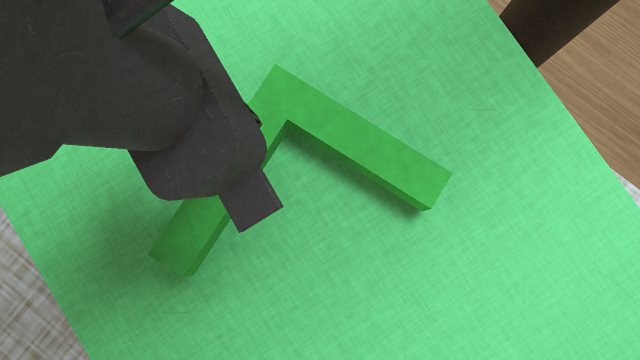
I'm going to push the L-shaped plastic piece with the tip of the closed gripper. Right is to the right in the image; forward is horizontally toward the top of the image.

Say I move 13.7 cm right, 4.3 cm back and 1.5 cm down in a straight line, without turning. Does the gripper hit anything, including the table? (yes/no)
no
